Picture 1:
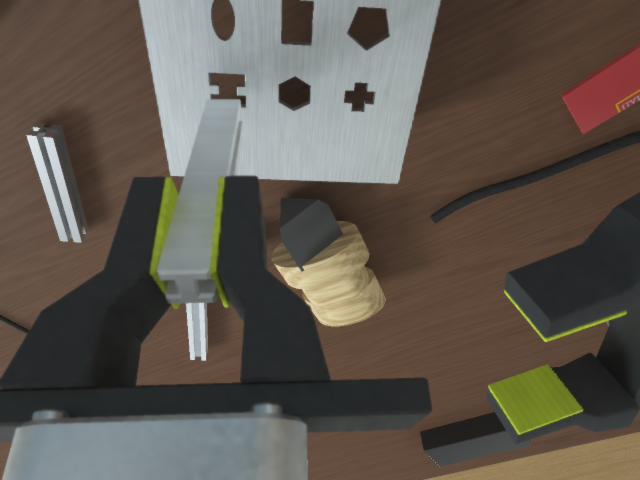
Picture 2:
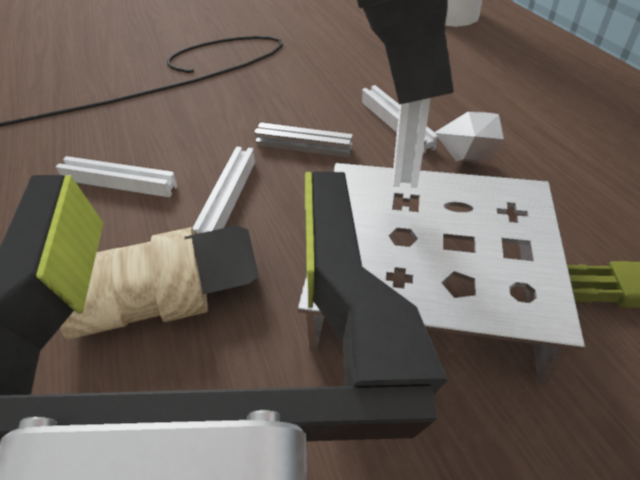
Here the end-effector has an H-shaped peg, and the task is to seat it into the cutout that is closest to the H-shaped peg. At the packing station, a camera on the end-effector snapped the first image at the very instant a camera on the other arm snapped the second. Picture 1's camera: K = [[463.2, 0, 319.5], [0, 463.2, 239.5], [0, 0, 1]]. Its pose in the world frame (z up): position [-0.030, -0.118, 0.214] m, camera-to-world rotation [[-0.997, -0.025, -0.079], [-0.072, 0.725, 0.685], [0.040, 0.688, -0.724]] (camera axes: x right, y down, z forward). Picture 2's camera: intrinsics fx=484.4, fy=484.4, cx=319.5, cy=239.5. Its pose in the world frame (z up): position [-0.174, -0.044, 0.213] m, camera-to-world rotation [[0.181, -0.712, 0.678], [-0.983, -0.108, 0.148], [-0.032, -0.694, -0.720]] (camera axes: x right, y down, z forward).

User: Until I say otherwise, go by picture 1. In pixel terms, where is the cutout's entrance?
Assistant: (227, 90)
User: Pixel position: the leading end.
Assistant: (225, 113)
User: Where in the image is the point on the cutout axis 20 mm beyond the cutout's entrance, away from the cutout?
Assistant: (220, 121)
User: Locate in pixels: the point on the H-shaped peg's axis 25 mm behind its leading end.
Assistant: (215, 158)
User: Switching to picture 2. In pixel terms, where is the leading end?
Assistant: (405, 181)
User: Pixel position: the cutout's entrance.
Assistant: (406, 202)
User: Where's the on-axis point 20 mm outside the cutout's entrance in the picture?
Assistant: (410, 165)
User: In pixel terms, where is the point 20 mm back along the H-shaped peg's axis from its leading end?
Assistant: (409, 141)
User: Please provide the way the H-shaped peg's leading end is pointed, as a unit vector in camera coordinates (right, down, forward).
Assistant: [0.03, 0.69, 0.72]
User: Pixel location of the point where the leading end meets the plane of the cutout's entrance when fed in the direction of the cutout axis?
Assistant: (402, 202)
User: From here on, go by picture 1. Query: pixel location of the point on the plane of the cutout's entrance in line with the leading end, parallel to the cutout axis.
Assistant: (229, 95)
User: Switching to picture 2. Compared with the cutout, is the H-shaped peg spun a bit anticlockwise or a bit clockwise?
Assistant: anticlockwise
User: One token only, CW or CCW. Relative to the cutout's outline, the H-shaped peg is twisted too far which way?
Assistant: CCW
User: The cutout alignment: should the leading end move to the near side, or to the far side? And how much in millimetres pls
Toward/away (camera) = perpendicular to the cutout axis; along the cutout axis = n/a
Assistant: 0.5 mm to the far side
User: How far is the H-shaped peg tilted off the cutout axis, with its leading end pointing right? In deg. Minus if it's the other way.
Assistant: 0
